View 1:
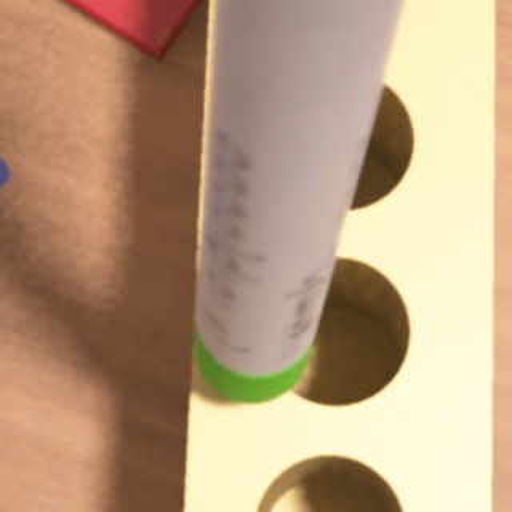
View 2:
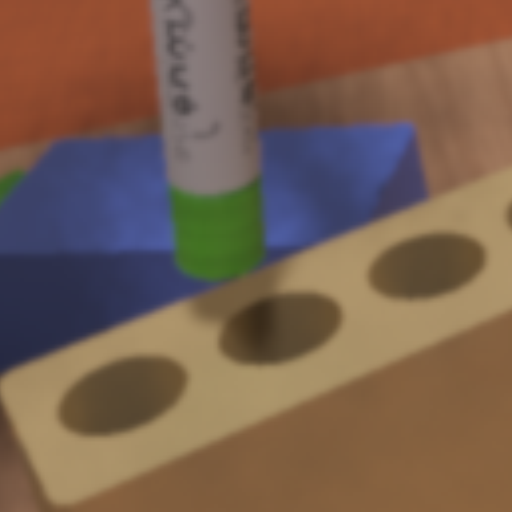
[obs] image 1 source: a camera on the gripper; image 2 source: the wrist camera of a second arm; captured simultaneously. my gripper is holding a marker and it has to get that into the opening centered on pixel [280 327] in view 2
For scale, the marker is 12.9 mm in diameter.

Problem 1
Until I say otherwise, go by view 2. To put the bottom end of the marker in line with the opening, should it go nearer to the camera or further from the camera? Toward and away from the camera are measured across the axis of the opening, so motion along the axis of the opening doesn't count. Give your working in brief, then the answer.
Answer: Lower end at (221, 260), opening at (280, 327)
Gap along the axis ≈ 8.2 mm
Pushed straight in, it lands at (234, 308)
Its miss has a component of 31.7 px further from the camera
Scale that way ≈ 3.73 px/mm
Offset = 31.7 / 3.73 = 8.5 mm
=> Nearer
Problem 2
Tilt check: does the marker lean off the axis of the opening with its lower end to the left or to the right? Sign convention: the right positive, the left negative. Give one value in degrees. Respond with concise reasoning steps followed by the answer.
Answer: Lower end at (221, 260)
30 mm back along its center line: (205, 71)
If it were straight, that would be at (172, 73)
The difference has a component of 32.7 px to the right
At about 7.52 px/mm, that's 32.7 / 7.52 = 4.3 mm
Its top leans asin(4.3 / 30) = 8° that way, so its lower end points to the left
=> -8
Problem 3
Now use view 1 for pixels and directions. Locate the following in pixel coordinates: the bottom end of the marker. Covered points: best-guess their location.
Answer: (251, 350)
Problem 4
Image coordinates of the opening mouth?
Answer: (335, 330)
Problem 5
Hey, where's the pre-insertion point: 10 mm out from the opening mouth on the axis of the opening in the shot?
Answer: (336, 319)
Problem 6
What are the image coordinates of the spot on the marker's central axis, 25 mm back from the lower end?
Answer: (261, 288)
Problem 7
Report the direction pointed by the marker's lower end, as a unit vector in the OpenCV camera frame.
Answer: [-0.07, 0.39, 0.92]
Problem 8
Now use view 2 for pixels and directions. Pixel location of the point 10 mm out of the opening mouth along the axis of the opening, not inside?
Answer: (265, 267)
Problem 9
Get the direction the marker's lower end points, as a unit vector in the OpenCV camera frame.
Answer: [0.00, 0.92, 0.39]
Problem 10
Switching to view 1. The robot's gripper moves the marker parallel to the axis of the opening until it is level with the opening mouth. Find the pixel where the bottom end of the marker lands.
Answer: (253, 359)
